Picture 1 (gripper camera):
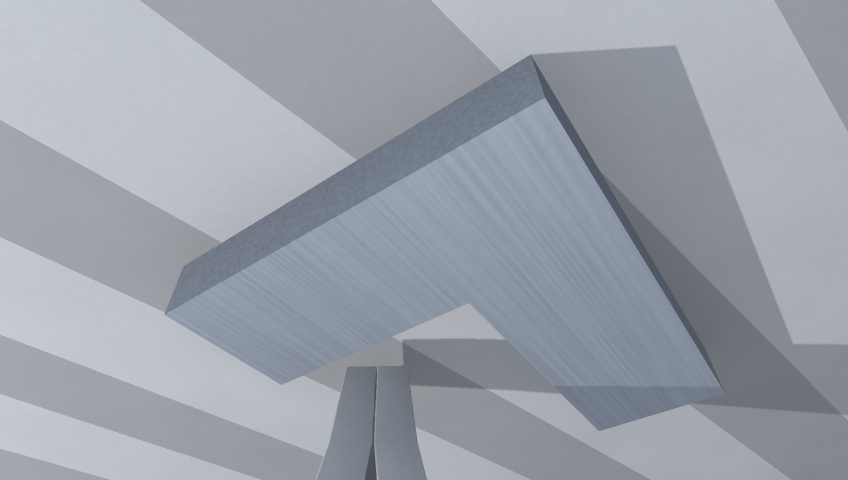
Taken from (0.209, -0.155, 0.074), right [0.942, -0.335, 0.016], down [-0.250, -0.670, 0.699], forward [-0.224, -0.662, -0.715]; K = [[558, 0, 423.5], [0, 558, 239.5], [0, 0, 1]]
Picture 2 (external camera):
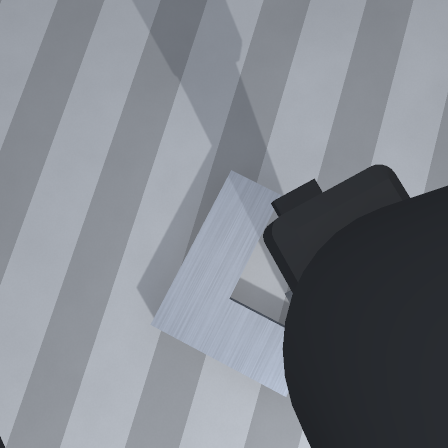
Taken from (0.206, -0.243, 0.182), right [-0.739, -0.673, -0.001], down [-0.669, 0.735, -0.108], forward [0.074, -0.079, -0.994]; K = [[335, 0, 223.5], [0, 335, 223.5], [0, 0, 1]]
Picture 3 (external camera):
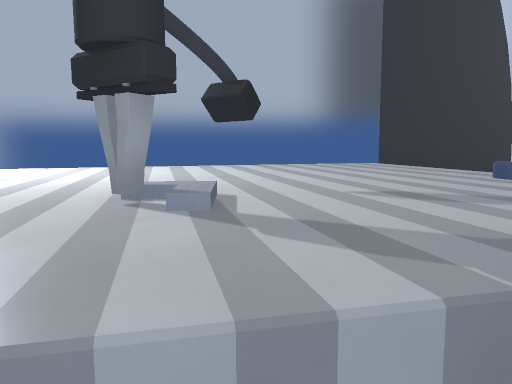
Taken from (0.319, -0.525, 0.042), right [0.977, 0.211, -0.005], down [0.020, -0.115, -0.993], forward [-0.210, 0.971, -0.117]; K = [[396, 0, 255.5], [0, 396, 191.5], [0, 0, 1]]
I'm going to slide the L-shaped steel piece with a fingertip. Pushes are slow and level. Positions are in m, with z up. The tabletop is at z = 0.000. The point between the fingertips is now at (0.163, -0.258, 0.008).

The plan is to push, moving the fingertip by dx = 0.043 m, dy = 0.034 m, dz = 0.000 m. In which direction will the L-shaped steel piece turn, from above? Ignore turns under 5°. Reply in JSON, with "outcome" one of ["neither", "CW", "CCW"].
{"outcome": "neither"}

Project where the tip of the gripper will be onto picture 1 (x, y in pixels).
(539, 240)

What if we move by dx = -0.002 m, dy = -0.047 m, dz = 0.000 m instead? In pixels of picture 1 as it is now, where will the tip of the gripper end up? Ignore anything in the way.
(438, 472)
